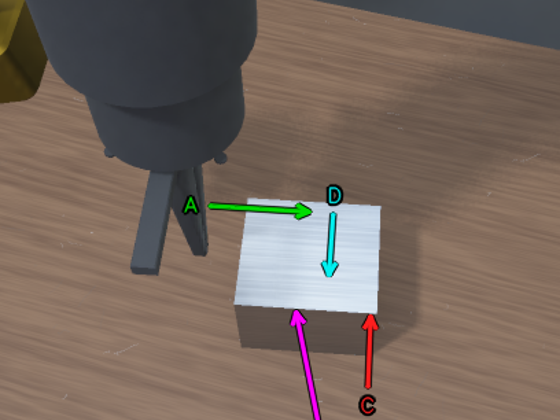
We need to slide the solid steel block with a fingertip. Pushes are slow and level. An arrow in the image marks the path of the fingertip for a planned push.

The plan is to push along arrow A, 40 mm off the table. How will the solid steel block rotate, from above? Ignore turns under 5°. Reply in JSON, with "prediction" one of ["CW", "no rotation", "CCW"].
{"prediction": "CW"}

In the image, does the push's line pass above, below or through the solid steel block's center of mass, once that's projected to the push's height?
Above it

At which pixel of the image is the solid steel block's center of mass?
[309, 278]

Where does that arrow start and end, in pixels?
From [210, 205] to [308, 211]
